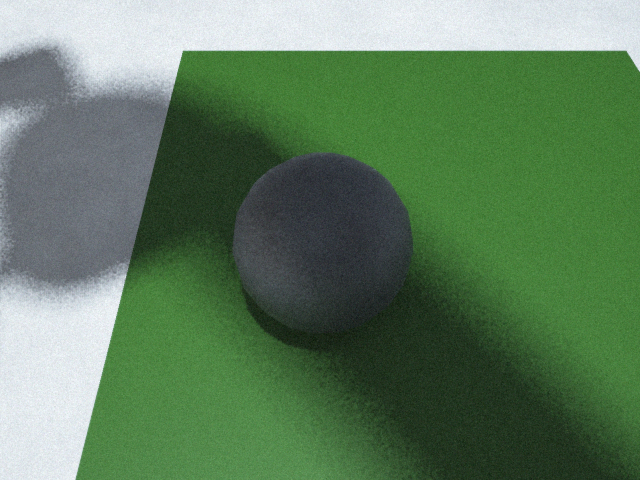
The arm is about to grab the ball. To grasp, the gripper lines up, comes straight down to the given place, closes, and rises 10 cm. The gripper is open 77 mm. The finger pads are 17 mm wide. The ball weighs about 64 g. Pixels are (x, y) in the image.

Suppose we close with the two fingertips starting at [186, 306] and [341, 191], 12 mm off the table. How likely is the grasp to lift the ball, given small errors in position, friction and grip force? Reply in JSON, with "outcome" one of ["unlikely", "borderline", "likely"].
{"outcome": "borderline"}
